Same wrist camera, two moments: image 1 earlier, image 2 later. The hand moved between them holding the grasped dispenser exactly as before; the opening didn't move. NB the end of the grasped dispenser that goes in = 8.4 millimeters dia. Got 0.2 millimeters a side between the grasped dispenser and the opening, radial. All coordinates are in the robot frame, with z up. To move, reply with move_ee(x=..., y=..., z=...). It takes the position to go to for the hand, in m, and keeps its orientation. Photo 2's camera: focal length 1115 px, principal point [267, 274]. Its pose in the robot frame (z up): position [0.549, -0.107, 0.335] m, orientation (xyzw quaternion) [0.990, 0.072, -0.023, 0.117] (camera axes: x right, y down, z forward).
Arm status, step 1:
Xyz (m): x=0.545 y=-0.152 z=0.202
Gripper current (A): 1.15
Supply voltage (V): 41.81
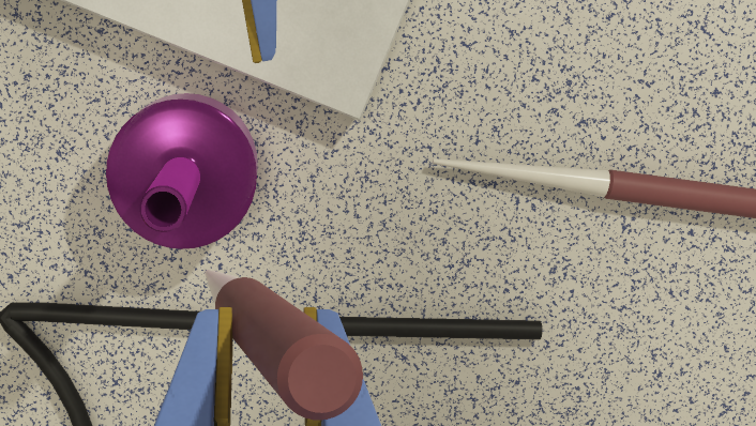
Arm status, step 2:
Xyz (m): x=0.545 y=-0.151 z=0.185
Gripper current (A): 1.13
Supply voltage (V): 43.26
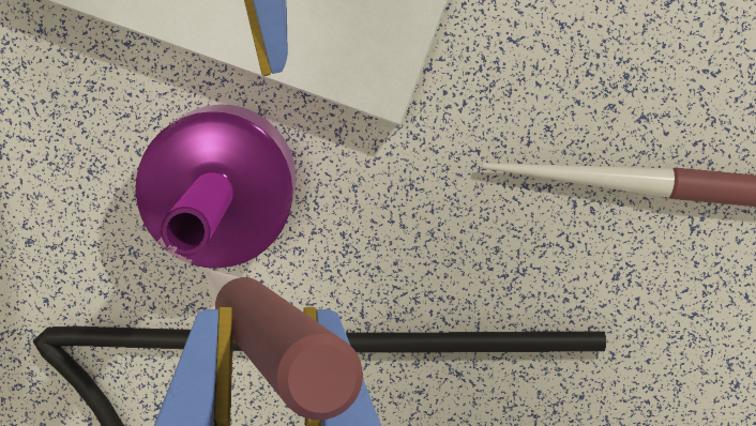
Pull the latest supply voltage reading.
43.26 V
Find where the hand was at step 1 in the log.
x=0.545 y=-0.152 z=0.202
